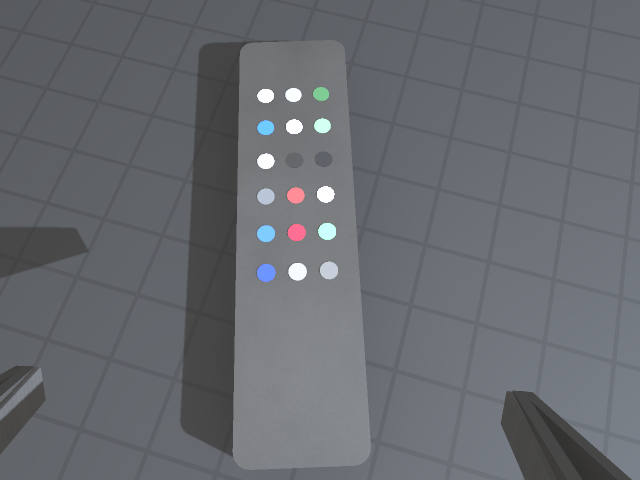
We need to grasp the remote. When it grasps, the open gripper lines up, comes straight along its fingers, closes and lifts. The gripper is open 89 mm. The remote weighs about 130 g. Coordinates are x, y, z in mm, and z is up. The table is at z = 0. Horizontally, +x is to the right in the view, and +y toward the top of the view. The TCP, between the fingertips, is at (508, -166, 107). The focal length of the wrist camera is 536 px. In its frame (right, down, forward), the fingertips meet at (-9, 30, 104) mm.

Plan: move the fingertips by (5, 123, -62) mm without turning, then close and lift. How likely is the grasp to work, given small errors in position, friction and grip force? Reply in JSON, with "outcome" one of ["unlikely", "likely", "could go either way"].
{"outcome": "unlikely"}

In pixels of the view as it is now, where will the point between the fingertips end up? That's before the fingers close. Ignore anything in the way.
(309, 74)

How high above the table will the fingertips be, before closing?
45 mm
